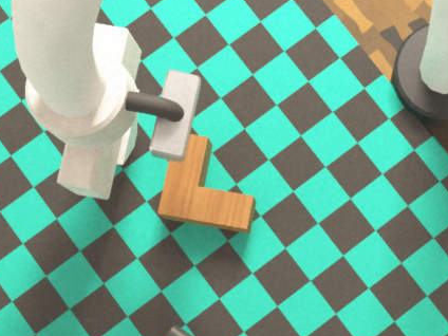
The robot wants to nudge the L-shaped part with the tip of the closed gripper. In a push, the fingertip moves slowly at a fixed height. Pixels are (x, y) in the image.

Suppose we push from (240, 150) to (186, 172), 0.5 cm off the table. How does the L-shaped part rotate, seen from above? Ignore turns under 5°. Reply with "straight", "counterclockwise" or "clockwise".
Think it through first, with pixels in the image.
In the image, it goes mostly left.
The center of mass is at (201, 191).
The push's line passes above the center of mass.
Pushing left, above the center of mass, turns it counterclockwise.
Answer: counterclockwise
